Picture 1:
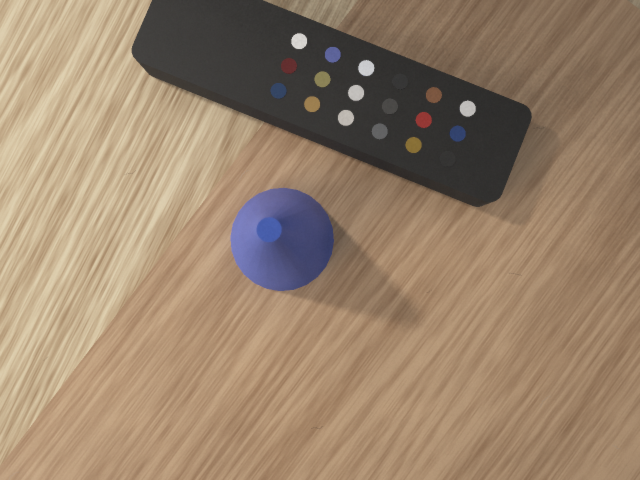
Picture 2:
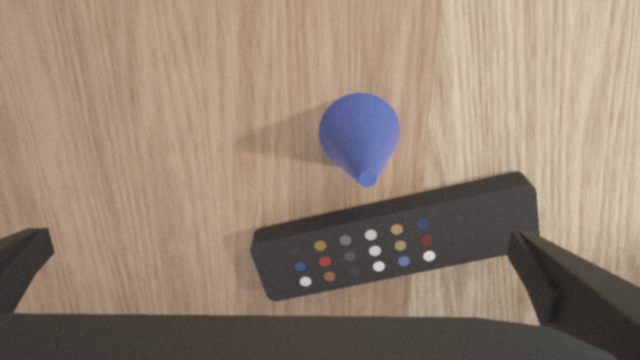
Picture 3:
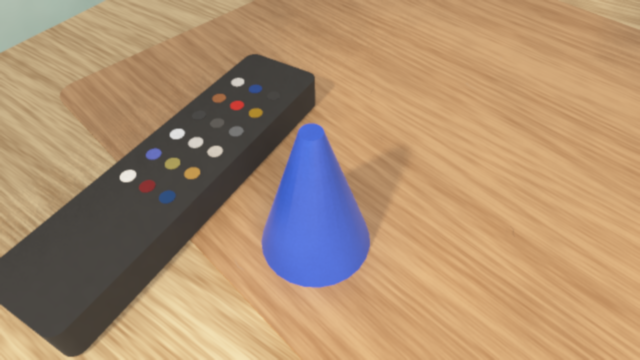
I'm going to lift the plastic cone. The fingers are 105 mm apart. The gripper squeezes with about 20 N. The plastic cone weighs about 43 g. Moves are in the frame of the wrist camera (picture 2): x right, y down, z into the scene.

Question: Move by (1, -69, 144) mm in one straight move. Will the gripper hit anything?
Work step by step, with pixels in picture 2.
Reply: Path of the gripper's tip: (279, 241) to (304, 74)
Height above the table: 182 mm to 22 mm
Nothing is in the way.
Answer: No.

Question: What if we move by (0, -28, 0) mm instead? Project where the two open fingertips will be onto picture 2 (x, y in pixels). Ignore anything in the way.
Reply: (52, 117) and (508, 119)

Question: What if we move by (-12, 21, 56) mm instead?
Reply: (104, 282) and (411, 284)

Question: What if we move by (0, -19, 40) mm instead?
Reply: (121, 164) and (459, 166)

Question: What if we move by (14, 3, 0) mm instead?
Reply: (112, 254) and (569, 257)
